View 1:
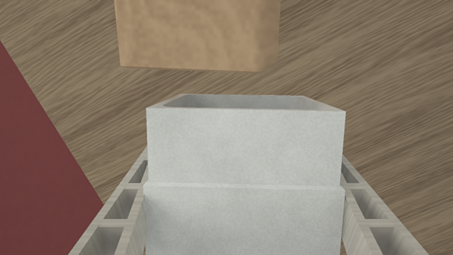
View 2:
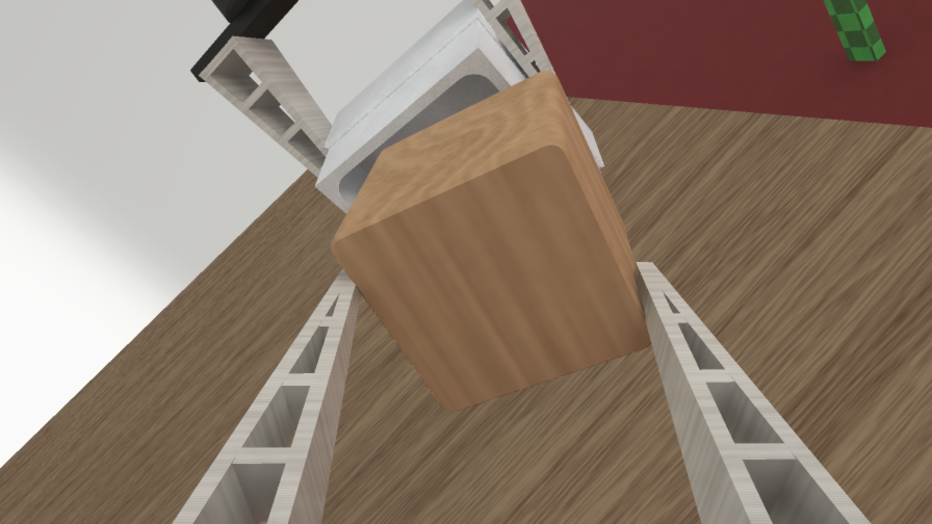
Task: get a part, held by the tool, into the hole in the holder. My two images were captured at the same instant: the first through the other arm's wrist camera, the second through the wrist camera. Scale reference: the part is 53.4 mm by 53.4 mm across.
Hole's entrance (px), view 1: [243, 100]
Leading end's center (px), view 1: [208, 62]
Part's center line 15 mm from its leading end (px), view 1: [208, 25]
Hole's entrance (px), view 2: [465, 196]
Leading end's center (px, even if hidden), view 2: [503, 194]
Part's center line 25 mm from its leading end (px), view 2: [500, 236]
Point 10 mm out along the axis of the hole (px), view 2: [465, 213]
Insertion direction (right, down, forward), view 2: [0.00, -0.60, 0.80]
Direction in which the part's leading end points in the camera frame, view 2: [0.08, -0.51, 0.85]
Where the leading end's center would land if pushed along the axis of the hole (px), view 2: [501, 167]
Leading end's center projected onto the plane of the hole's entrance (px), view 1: [208, 99]
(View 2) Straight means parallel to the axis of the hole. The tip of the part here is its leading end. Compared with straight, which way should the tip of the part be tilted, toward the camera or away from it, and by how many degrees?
Toward the camera, 6°
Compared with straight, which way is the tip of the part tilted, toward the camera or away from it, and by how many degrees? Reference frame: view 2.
Away from the camera, 6°
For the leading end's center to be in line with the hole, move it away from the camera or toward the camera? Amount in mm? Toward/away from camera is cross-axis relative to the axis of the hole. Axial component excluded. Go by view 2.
9.6 mm away
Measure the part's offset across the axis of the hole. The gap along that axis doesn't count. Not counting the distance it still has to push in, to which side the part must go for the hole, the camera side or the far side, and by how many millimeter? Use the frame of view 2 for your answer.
To the far side, 9.6 mm.
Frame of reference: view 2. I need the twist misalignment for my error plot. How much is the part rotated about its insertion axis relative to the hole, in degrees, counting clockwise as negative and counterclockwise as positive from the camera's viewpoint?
-12°
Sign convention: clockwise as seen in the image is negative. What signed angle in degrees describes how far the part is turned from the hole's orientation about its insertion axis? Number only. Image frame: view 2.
-12
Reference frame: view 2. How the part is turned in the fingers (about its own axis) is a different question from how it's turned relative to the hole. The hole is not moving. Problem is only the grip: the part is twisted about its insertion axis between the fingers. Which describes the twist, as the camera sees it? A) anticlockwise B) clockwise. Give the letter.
A
